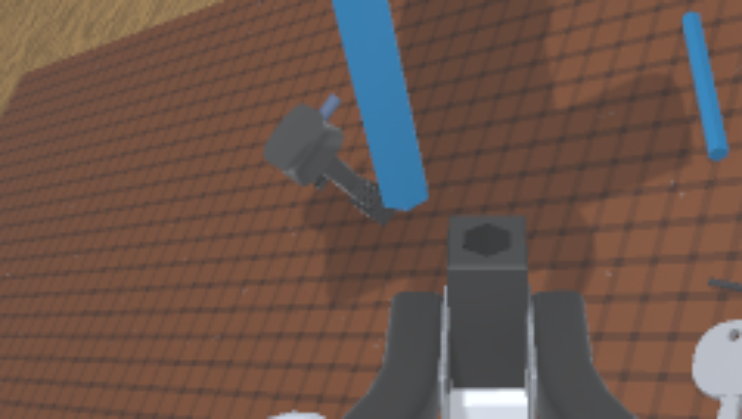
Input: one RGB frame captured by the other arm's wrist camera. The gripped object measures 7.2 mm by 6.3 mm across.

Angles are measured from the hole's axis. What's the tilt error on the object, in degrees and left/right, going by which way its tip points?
7° right
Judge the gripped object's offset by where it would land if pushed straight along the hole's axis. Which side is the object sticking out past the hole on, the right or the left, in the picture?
left
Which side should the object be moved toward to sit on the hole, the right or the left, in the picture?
right
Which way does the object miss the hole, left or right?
left
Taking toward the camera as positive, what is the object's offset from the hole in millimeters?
-5 mm
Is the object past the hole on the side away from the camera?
Yes
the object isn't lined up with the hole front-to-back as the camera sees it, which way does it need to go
forward, toward the camera
